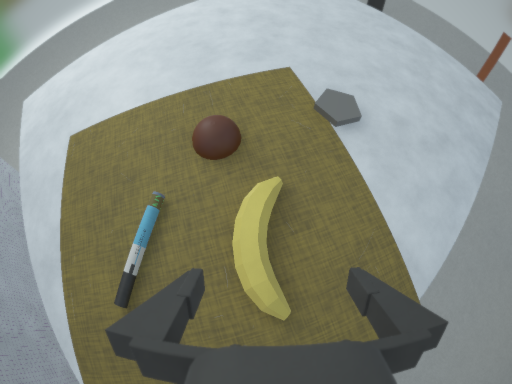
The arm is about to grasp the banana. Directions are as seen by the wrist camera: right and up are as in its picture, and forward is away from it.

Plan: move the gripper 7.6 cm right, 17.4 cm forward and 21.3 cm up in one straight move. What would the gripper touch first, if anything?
Nothing

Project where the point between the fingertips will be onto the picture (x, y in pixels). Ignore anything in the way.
(318, 78)

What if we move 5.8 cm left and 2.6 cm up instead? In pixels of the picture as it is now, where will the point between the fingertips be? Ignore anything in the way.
(176, 236)

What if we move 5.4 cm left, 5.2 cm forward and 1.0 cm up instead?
(203, 245)

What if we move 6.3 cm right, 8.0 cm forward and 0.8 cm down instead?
(336, 255)

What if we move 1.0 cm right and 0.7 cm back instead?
(296, 285)

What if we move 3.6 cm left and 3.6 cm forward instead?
(223, 264)

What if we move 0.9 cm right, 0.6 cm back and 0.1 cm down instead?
(294, 287)

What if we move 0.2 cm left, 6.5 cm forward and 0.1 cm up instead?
(268, 252)

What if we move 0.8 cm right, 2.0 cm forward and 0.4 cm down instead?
(287, 275)
